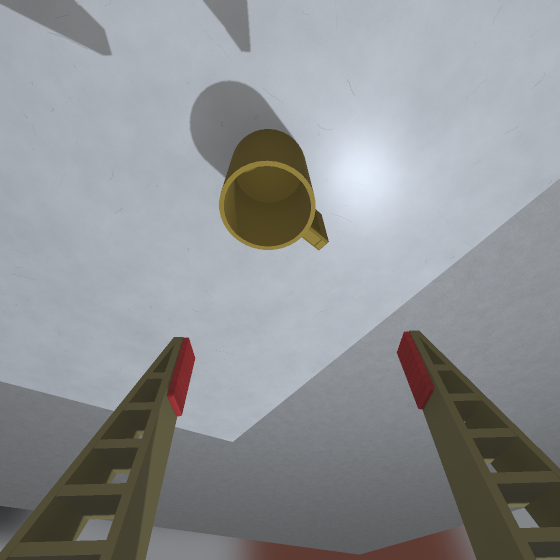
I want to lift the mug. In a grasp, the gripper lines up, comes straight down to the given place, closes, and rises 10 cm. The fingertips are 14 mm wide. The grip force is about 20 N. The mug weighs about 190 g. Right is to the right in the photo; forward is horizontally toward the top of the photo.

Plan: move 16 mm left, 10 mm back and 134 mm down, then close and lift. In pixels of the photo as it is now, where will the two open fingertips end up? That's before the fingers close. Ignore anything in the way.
(208, 216) and (320, 213)

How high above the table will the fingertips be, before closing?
80 mm

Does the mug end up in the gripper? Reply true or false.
true

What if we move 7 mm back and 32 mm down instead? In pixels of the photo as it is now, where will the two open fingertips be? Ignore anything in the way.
(207, 306) and (376, 302)

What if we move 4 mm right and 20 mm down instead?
(209, 313) and (394, 308)

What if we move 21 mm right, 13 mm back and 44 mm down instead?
(251, 297) and (406, 293)
